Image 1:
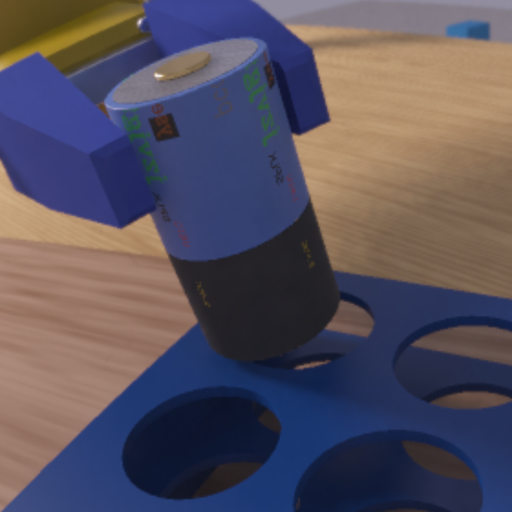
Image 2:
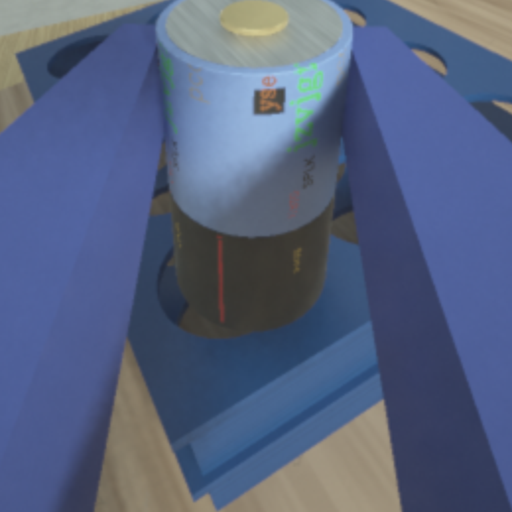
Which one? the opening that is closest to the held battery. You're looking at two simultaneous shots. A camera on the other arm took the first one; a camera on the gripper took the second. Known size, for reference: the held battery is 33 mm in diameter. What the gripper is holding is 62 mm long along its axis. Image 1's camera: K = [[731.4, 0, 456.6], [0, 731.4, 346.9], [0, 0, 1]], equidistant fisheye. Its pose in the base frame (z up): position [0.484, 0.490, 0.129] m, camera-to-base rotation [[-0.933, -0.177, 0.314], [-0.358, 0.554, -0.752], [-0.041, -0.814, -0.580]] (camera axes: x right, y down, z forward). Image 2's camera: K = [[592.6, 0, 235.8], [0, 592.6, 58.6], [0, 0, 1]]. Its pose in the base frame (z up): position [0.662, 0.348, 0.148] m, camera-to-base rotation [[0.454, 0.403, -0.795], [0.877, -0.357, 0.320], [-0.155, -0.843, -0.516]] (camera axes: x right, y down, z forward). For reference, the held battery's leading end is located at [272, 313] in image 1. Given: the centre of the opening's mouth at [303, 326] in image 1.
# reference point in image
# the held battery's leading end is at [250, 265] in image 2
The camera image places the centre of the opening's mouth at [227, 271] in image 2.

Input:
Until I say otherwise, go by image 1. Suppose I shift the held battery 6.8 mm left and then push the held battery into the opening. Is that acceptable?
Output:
No. That move goes the wrong way. Swing the held battery's back end 7.8° right and 3.9° away from the camera, pivoting on its leading end. Move the held battery 6.8 mm right. Then push it straight in.

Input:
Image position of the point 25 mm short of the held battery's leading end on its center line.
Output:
[238, 223]

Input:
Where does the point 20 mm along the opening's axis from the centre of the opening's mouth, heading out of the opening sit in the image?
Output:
[290, 251]

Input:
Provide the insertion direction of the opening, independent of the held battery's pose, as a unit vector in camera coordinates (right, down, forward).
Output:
[0.04, 0.81, 0.58]

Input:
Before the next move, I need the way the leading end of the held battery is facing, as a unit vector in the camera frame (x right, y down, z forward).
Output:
[0.15, 0.74, 0.66]

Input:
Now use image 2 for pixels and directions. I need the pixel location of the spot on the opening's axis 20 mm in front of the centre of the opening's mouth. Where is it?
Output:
[212, 210]

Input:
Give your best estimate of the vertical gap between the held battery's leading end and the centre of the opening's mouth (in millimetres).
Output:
5.0

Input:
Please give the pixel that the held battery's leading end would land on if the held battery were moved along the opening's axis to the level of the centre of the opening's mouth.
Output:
[253, 279]

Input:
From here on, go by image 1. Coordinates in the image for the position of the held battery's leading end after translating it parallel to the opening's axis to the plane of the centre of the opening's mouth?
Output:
[276, 331]

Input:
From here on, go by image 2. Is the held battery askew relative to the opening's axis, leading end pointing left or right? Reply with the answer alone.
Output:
Left

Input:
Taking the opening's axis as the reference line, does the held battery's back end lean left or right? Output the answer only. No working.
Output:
Right

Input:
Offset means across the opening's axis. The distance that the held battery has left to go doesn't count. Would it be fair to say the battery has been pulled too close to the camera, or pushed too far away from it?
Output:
pulled

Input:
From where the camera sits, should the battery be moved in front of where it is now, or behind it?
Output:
behind
